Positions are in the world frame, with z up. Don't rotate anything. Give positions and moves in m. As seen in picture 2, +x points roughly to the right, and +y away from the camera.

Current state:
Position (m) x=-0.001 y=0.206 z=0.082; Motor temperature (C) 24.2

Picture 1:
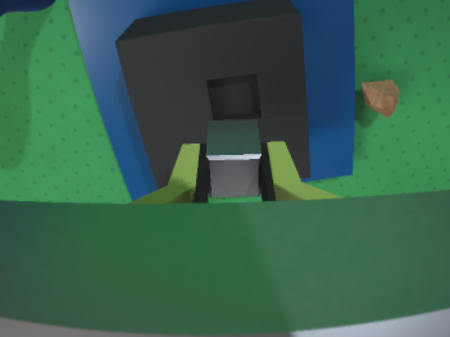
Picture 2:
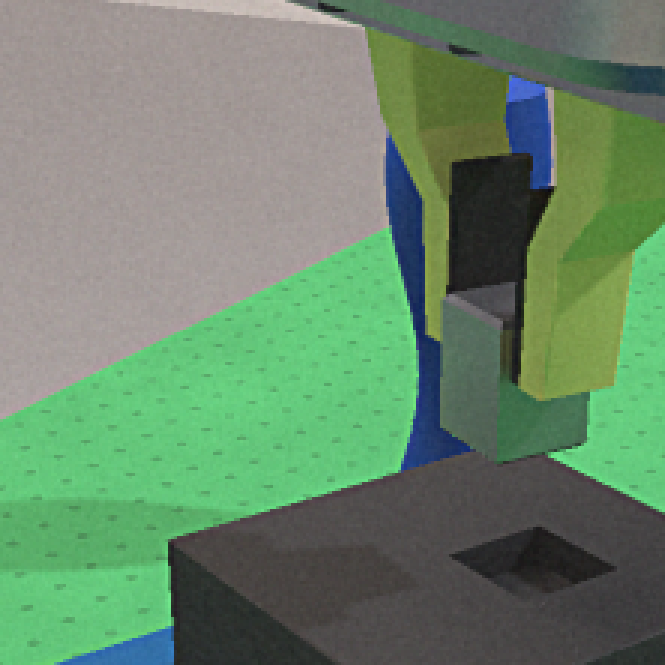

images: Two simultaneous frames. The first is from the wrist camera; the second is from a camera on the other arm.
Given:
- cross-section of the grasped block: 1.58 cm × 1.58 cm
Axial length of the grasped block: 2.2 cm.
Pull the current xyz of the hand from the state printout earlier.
x=-0.001 y=0.206 z=0.082
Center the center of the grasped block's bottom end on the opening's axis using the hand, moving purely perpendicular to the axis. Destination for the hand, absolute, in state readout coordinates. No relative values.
x=0.003 y=0.207 z=0.082
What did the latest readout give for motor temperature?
24.2 C
